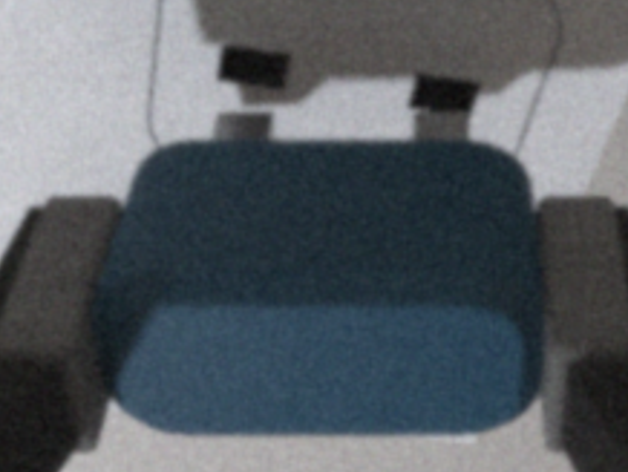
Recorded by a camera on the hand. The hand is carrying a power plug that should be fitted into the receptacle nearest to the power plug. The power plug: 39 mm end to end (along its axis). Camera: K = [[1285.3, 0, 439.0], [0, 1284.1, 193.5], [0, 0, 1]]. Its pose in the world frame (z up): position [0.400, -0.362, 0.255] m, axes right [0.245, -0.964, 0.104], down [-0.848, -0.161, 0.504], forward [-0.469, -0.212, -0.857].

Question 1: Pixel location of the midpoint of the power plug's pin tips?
[344, 123]

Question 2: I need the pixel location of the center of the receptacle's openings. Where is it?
[350, 81]

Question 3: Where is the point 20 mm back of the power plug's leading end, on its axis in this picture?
[332, 236]

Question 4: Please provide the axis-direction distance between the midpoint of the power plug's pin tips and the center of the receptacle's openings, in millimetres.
3

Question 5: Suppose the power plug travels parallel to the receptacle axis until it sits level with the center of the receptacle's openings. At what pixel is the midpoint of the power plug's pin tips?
[344, 103]

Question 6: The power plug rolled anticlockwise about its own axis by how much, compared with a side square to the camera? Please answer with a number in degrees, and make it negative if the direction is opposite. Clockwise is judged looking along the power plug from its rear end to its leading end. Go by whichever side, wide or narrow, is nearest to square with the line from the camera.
7

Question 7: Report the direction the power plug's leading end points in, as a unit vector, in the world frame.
[0.15, -0.07, -0.99]

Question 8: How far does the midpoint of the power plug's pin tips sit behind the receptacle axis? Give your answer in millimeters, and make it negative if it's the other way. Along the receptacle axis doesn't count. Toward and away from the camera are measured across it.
3

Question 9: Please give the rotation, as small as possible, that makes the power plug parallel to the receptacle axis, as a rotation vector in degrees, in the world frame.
[4, -7, 1]

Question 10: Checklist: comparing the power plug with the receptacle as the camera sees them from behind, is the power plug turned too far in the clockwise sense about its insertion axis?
No

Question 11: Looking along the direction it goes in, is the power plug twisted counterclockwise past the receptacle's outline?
Yes.

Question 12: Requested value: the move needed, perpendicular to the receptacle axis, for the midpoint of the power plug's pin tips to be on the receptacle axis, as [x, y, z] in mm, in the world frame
[3.2, 0.1, 0.9]

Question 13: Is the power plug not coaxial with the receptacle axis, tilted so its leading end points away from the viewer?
yes

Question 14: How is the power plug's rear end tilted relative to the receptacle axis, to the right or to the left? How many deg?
3° left
